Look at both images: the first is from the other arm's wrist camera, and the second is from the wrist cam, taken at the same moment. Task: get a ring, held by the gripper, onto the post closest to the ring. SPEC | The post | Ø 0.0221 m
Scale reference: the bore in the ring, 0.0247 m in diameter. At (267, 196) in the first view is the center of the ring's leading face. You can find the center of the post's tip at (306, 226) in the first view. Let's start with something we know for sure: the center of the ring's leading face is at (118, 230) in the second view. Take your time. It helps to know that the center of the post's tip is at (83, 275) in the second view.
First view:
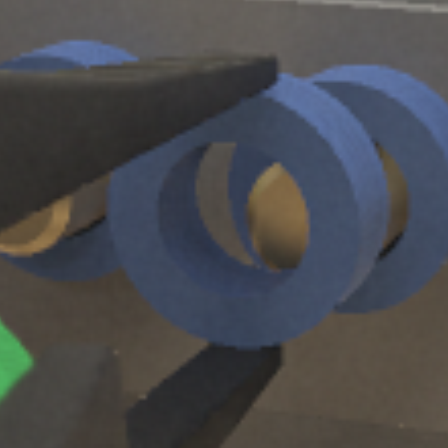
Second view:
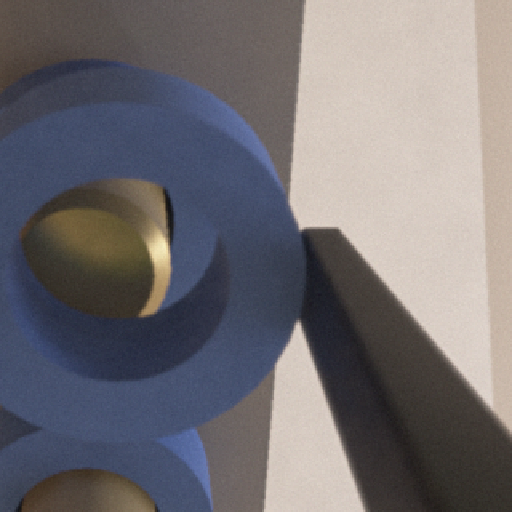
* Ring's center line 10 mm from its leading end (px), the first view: (245, 211)
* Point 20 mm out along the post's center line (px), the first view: (262, 259)
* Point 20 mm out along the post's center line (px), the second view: (75, 350)
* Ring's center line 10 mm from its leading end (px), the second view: (118, 262)
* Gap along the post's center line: 0.4 mm
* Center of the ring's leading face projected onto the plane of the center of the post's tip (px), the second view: (118, 228)
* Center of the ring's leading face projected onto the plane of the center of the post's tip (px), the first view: (268, 196)
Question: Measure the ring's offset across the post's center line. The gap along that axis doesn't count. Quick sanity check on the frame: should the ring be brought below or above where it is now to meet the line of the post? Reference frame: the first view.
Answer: Below
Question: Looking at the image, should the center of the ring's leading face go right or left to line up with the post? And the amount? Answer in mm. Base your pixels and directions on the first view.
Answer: Right, 6.3 mm
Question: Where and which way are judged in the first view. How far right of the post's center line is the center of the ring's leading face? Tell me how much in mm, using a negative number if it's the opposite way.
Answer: -6.3
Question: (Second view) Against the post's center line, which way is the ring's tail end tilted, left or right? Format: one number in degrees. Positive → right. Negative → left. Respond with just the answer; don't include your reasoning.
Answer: 1
